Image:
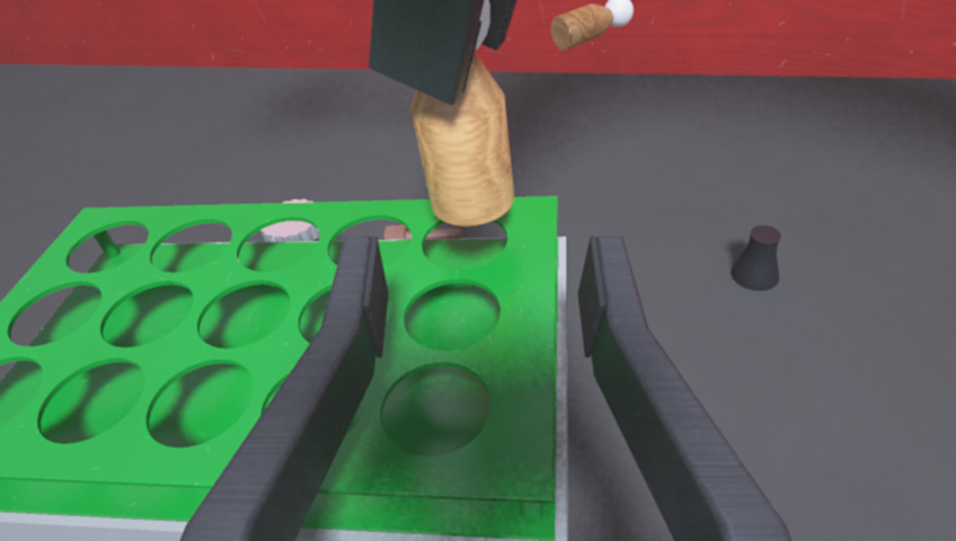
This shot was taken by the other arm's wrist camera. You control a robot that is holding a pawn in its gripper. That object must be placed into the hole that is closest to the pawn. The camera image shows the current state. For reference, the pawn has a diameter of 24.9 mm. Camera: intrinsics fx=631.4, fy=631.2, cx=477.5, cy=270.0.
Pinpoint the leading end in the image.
[472, 200]
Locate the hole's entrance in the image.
[464, 240]
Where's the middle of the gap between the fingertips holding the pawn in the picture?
[441, 52]
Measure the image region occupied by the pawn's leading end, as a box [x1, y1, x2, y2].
[433, 176, 512, 225]
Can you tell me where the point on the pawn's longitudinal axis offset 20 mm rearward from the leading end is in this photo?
[463, 142]
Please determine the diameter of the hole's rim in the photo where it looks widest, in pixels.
86
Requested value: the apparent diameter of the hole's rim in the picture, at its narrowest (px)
55
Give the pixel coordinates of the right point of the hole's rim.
[507, 233]
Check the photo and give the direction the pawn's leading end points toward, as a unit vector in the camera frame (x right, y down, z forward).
[0.12, 0.72, 0.69]
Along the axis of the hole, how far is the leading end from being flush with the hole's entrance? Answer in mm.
14.7 mm
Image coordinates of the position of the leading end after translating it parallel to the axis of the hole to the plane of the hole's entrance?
[478, 237]
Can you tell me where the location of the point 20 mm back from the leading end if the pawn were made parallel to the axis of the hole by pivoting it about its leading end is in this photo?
[464, 142]
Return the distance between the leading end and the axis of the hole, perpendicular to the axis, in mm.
4.3
